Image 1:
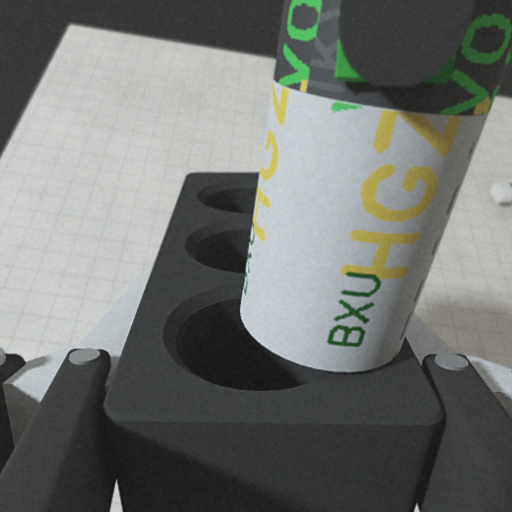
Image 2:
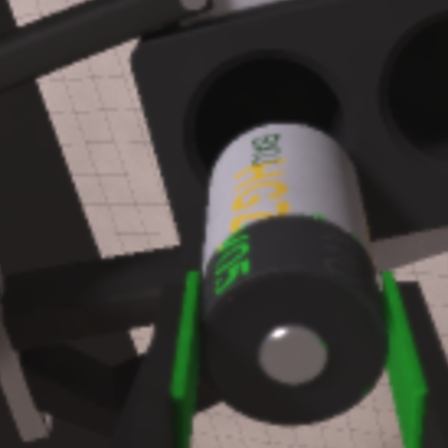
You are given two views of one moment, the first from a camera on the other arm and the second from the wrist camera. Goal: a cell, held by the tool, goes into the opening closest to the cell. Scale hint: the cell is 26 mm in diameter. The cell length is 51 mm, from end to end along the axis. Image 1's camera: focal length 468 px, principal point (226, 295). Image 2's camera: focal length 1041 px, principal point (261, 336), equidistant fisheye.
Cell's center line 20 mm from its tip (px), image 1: (348, 203)
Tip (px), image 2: (284, 191)
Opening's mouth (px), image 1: (256, 328)
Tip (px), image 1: (319, 320)
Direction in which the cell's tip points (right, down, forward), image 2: [-0.01, -0.55, 0.83]
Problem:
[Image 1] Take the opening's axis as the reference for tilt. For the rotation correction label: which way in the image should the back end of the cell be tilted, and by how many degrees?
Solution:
Left, 6°
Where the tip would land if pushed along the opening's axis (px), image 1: (318, 328)
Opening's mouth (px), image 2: (270, 134)
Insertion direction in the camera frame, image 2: [0.00, -0.45, 0.89]
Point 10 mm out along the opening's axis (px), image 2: (270, 151)
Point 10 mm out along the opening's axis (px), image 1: (257, 273)
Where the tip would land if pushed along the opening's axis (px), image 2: (283, 188)
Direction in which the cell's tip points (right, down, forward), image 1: [-0.10, 0.85, 0.52]
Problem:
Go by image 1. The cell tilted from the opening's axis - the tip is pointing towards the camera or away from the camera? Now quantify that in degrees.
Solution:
1 deg away
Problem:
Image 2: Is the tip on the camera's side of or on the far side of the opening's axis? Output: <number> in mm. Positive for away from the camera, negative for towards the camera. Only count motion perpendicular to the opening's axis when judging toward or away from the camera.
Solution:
10.1
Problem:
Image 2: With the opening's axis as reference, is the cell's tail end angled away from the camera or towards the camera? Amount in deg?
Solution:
7 deg away
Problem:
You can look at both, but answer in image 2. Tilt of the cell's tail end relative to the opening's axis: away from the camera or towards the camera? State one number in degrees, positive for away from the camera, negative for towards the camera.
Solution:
7
